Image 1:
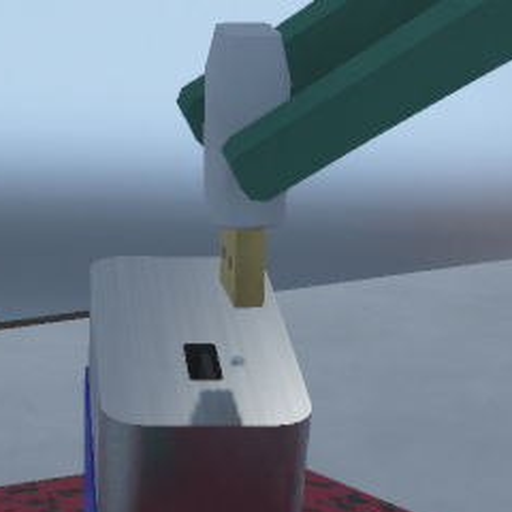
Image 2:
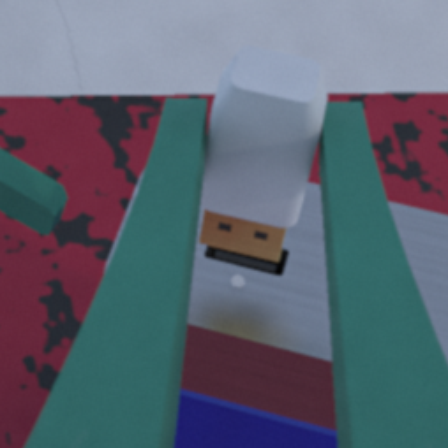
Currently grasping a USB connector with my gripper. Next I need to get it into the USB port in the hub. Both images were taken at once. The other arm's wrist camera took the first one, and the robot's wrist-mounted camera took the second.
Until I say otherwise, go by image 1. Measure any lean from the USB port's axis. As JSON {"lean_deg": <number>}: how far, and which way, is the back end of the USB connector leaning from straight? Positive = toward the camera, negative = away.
{"lean_deg": -4}
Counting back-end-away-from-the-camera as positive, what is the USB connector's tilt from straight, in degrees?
4 degrees
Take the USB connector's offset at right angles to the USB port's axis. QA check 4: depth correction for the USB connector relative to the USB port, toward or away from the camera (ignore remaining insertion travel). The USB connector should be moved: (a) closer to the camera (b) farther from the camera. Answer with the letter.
a
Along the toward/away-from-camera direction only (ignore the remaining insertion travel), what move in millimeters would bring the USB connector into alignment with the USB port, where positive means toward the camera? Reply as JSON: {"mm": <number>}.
{"mm": 0.7}
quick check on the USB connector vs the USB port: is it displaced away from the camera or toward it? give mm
away from the camera, 0.7 mm
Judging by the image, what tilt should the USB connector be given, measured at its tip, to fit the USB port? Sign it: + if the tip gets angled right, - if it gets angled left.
-2°
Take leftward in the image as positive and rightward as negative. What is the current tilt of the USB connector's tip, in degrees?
-2°
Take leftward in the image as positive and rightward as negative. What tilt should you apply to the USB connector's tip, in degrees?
2°
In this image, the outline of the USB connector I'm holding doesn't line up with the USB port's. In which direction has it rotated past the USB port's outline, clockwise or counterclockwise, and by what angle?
Counterclockwise, 4°.
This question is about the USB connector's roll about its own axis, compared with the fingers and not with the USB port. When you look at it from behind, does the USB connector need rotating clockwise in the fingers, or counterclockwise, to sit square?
counterclockwise
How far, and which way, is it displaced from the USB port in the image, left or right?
5.2 mm right
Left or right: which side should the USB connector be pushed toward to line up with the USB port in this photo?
left
